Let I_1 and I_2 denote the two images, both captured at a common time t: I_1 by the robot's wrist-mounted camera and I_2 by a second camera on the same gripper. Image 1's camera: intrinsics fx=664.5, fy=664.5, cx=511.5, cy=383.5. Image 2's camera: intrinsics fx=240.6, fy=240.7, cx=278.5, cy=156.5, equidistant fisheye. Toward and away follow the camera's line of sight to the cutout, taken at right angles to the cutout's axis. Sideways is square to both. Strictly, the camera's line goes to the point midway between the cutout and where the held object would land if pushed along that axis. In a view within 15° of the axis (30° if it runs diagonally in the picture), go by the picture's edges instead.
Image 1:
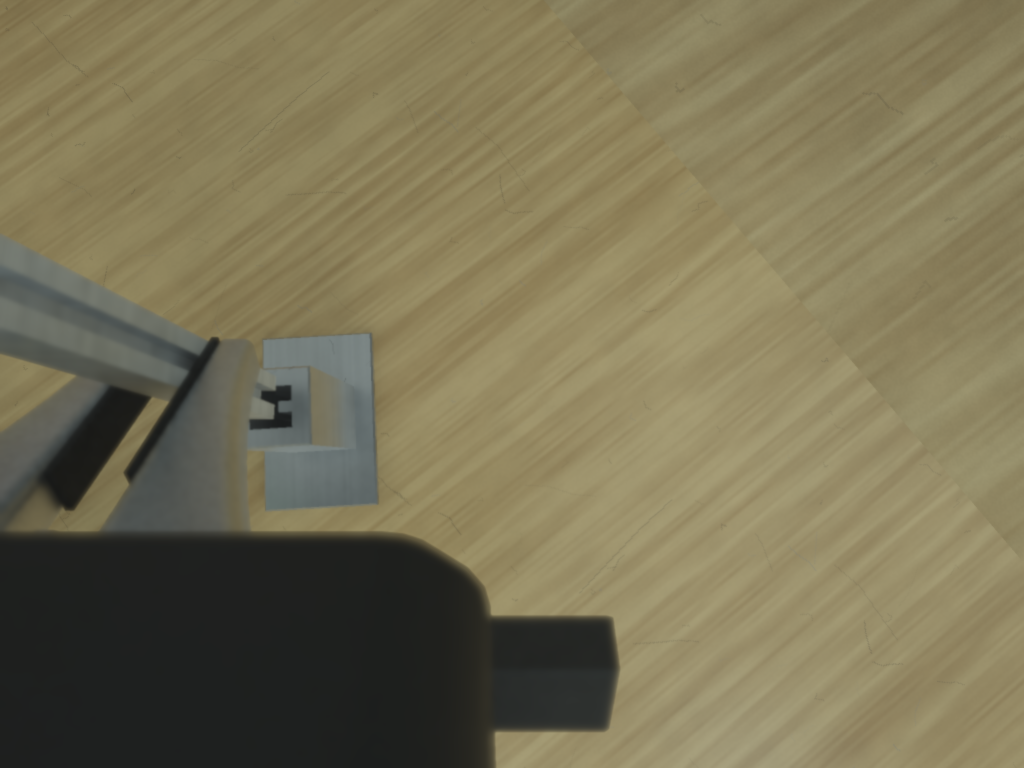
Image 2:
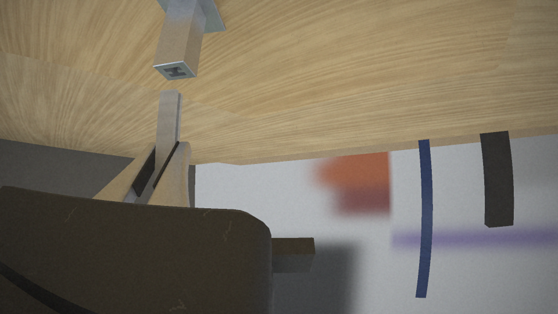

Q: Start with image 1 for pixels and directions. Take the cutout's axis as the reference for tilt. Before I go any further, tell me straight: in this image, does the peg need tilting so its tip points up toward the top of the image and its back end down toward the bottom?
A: Yes
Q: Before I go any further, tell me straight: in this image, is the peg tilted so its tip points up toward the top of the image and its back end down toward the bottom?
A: No
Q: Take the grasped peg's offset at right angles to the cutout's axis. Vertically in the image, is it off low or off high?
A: High
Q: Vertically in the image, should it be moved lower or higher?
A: Lower
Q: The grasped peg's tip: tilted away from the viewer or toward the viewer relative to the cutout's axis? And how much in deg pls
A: 1° toward
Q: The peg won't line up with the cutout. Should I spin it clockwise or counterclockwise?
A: Spin it 3° counterclockwise.
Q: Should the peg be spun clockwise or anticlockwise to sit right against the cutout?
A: anticlockwise
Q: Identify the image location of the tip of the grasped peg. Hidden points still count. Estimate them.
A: [253, 397]
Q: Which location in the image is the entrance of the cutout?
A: [270, 407]
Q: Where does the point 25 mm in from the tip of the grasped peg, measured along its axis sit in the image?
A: [190, 373]
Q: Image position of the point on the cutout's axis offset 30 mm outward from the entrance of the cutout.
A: [204, 392]
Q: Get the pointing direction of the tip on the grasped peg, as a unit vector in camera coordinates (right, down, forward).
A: [0.01, 0.17, 0.98]
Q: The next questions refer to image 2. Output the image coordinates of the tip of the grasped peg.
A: [171, 92]
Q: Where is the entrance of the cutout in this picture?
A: [175, 72]
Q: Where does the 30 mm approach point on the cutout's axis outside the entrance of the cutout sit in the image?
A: [167, 131]
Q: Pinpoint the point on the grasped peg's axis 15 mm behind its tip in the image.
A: [169, 123]
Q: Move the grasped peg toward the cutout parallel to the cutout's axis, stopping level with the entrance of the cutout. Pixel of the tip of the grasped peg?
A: [175, 73]
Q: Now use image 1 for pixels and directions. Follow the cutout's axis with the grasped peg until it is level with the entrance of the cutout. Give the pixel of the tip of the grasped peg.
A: [272, 402]
